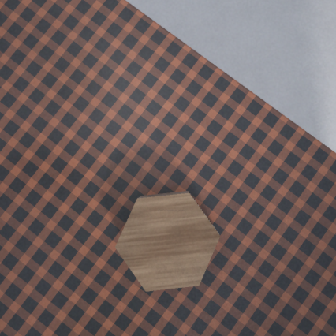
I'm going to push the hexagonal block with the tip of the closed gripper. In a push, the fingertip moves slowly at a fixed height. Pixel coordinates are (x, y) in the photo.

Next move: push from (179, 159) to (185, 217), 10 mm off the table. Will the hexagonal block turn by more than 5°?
Yes
